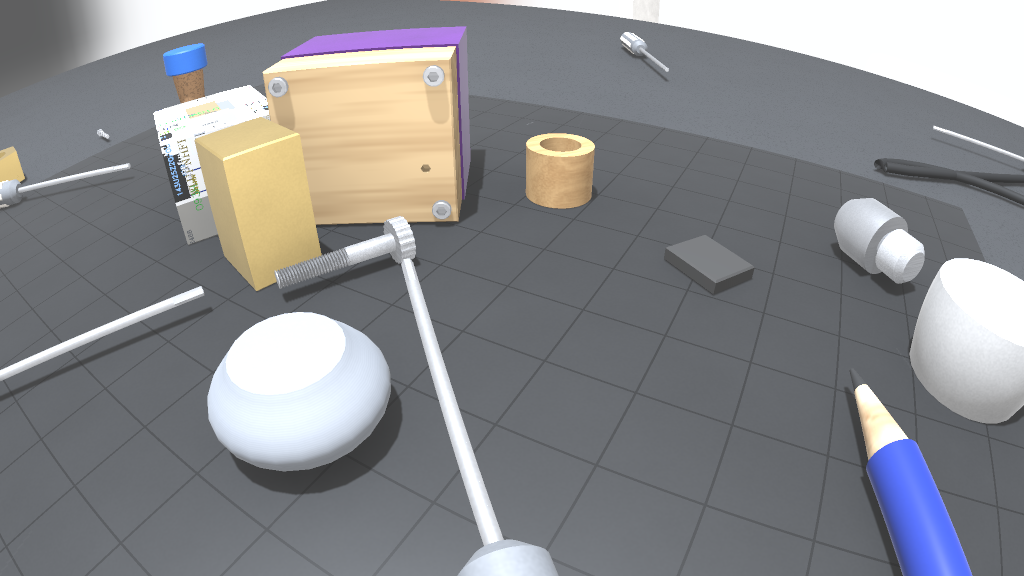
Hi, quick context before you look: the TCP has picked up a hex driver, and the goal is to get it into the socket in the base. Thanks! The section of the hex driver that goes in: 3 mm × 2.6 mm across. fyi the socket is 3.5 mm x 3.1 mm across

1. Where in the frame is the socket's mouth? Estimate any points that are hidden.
[425, 168]

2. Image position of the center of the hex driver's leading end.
[407, 262]

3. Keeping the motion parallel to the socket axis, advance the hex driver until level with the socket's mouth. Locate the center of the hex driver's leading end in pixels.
[433, 168]

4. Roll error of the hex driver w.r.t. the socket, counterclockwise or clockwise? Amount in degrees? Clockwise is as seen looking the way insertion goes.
Can't tell exactly from this view: probably between 22° clockwise and 7° counterclockwise. A closer look or another angle would help.

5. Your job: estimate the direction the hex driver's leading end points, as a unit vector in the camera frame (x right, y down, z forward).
[-0.29, -0.55, 0.78]

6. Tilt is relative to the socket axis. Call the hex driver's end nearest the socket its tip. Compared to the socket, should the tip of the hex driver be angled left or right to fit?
Right.

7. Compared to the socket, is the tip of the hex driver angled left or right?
Left.
